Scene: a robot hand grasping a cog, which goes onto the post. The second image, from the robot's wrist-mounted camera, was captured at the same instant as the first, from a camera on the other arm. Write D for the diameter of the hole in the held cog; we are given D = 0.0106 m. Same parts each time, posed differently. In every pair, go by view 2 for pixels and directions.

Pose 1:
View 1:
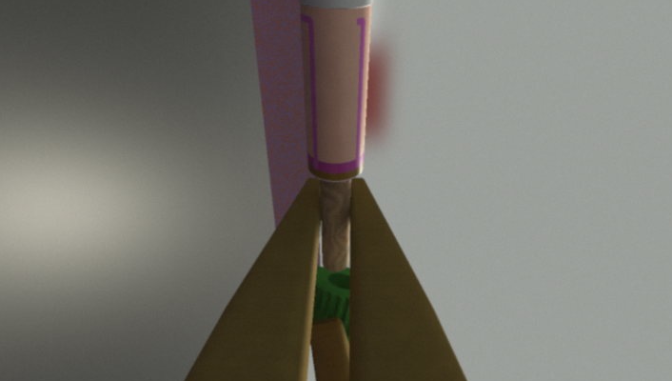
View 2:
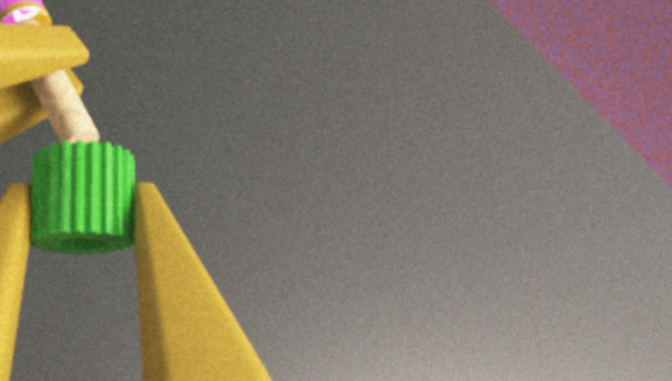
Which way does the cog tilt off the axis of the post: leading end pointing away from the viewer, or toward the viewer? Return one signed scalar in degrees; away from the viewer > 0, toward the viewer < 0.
-4
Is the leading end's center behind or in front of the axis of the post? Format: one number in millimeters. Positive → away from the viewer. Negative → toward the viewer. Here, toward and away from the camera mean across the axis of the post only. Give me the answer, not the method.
-4
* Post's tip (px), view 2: (81, 143)

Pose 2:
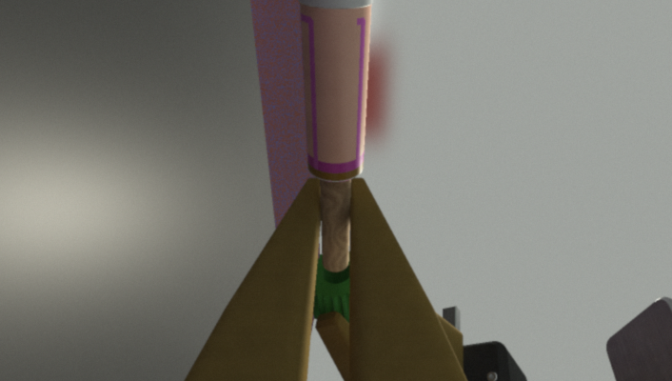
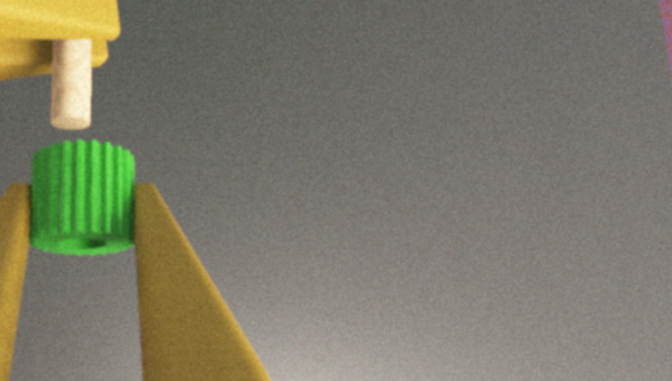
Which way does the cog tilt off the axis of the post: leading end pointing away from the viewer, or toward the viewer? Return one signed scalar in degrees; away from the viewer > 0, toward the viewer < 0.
+7
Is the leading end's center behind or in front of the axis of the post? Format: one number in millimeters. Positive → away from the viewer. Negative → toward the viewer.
0
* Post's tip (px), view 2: (70, 123)
